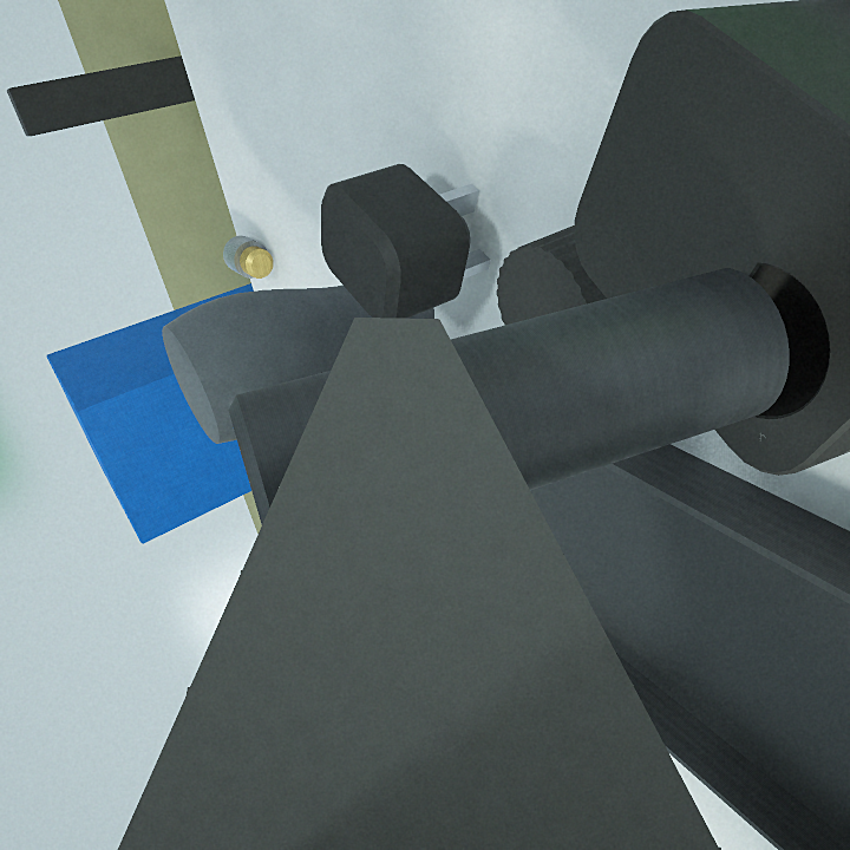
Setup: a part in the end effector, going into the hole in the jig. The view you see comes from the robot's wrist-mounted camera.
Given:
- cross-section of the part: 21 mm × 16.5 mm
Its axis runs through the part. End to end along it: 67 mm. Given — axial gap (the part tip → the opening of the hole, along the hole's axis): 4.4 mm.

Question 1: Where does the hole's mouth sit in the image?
[755, 342]
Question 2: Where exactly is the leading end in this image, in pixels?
[732, 342]
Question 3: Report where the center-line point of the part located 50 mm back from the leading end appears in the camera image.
[390, 442]
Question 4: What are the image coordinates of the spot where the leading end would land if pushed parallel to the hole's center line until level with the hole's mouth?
[756, 335]
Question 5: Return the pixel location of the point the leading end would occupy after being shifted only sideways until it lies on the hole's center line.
[731, 349]
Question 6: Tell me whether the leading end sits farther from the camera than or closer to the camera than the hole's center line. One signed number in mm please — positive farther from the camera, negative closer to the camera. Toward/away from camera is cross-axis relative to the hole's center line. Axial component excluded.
-0.6
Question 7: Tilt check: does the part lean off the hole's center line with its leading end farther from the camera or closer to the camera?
Closer
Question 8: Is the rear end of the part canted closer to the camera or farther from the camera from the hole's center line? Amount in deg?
Farther, 4.3°
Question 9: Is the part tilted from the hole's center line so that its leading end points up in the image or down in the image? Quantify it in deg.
0.0°
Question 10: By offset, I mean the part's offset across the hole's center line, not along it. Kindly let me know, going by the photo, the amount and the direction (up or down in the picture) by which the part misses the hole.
Up, 1.0 mm
